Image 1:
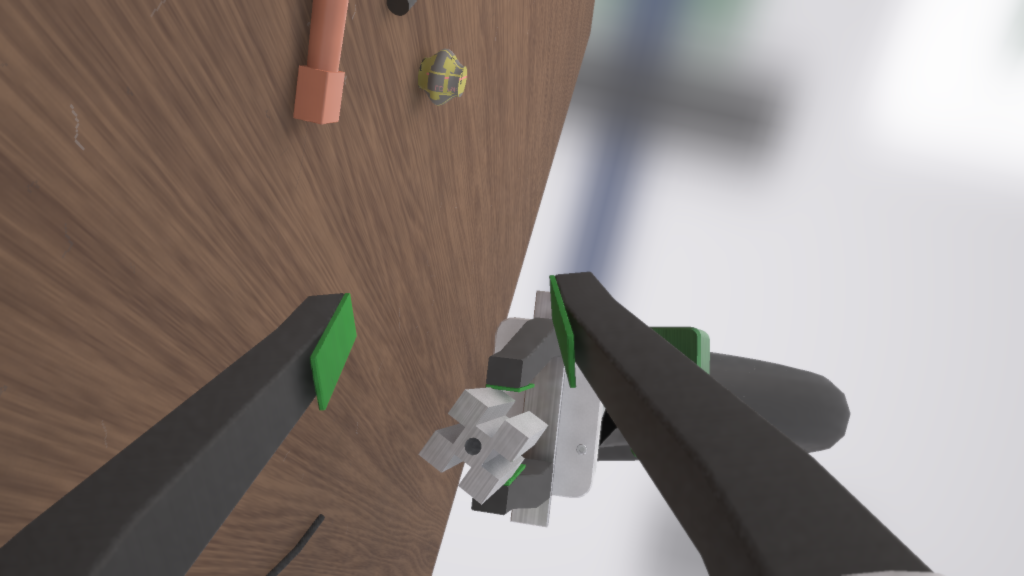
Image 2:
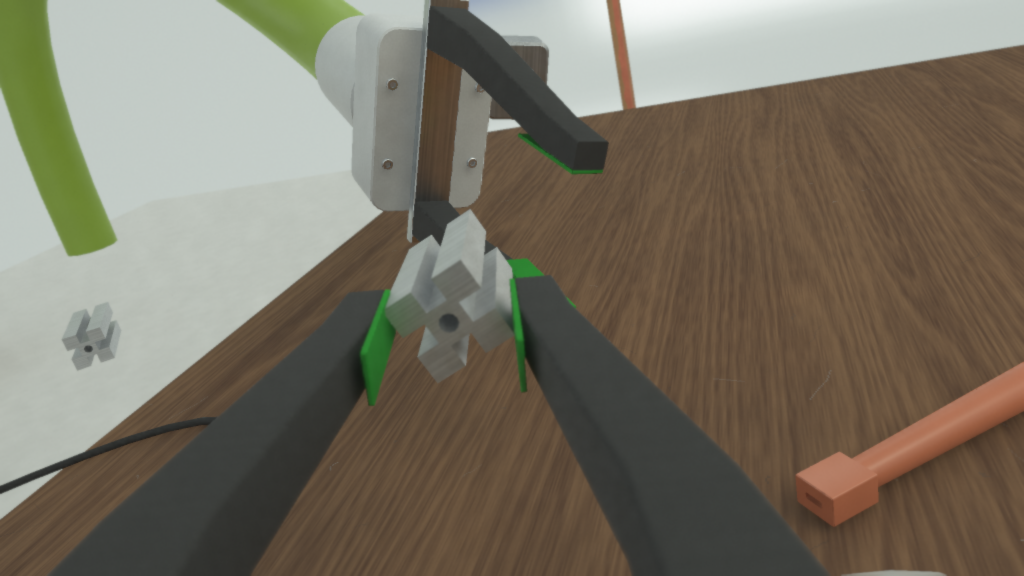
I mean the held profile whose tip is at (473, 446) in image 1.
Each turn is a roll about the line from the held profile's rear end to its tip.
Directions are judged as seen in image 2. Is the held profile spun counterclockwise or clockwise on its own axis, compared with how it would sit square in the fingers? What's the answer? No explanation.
Counterclockwise

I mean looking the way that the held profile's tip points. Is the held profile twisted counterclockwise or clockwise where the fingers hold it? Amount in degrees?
Counterclockwise, 29°
